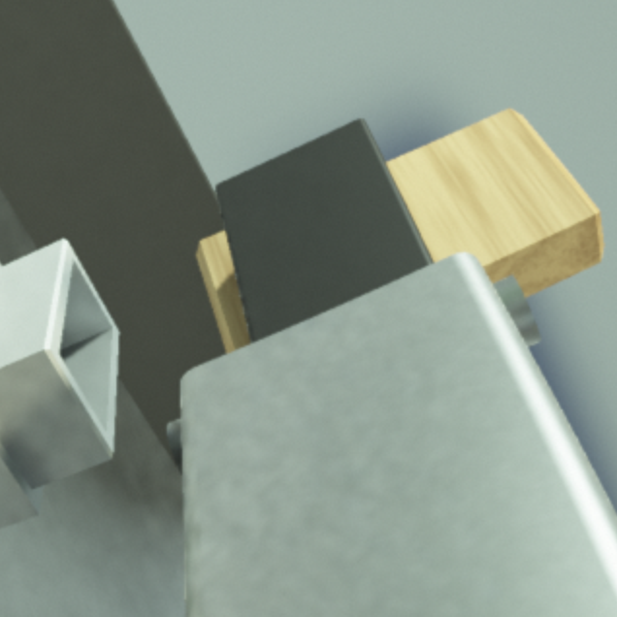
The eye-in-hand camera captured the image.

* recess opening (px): (88, 339)
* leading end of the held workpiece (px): (220, 325)
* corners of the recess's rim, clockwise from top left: (73, 258), (112, 327), (106, 432), (58, 353)
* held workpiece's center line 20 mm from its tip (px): (400, 250)
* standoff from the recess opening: 14.8 mm
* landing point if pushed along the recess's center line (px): (92, 380)
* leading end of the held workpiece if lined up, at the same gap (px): (210, 285)
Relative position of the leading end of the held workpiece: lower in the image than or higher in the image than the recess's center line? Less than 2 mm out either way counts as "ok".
lower
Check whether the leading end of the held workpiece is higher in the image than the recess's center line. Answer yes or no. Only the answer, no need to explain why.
no
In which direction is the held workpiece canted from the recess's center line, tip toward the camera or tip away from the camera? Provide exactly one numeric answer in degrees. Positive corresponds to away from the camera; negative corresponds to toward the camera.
-4
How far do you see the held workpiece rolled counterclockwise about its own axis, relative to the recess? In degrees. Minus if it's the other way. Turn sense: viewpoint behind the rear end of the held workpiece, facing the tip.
+17
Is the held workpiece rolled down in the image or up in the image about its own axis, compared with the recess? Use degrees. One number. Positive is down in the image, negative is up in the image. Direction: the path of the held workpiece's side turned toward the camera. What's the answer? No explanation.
+17
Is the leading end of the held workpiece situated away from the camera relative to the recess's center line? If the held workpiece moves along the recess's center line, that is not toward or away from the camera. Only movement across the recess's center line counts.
no
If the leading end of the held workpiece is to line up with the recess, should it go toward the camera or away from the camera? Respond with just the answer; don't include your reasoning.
away
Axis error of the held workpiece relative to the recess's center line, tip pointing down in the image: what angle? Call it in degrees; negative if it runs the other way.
-2
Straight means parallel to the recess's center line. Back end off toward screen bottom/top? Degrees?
Toward screen bottom, 2°
